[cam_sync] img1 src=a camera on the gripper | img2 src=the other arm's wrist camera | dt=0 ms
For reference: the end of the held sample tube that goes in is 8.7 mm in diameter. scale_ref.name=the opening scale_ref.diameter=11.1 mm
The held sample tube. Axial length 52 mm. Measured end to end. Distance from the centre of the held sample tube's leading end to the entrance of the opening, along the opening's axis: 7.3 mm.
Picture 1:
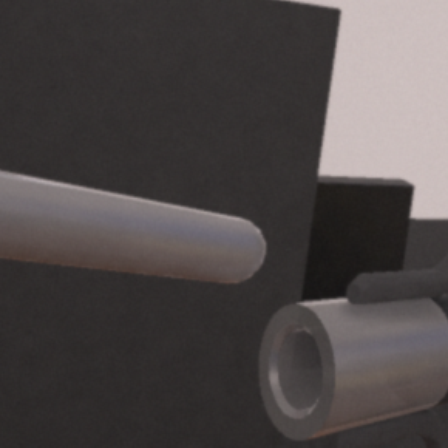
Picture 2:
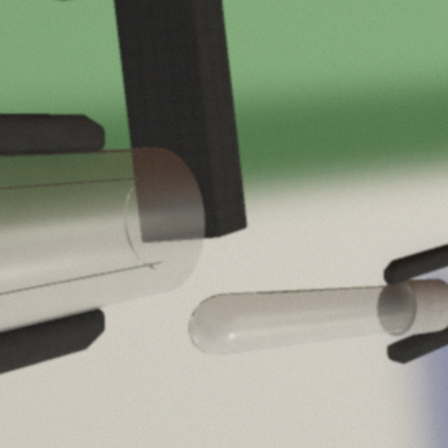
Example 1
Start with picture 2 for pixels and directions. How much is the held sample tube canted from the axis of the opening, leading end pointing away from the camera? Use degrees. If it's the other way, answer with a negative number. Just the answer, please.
+3
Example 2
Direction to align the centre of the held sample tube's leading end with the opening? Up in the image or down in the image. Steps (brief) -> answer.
Leading end at (193,326), opening at (157,219)
Gap along the axis ≈ 7.3 mm
Pushed straight in, it lands at (141,342)
Its miss has a component of 116.7 px down in the image
Scale that way ≈ 7.81 px/mm
Offset = 116.7 / 7.81 = 14.9 mm
Final answer: up
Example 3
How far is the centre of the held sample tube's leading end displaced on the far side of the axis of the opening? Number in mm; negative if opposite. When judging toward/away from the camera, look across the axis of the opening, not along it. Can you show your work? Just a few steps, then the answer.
Picture 2: leading end at (193,326), opening at (157,219)
Picture 1: leading end at (256,254), opening at (294,370)
Let g be the gap along the axis, d the offset away from picture 2's camera, and s the offset downward in picture 2
s ≈ 14.9 mm
In picture 2 it looks 3.2 mm out along the axis: 0.84 g - 0.54 d + 0.05 s = 3.2
In picture 1 it looks 3.9 mm out along the axis: 0.81 g + 0.46 d - 0.35 s = 3.9
Solving: g = 7.3 mm, d = 6.9 mm
Final answer: +6.9
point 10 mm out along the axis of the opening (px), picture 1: (232,381)
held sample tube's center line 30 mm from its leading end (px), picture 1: (45,221)
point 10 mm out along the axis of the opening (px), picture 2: (225,210)
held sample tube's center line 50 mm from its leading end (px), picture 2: (428,305)
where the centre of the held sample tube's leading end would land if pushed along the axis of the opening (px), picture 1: (299,252)
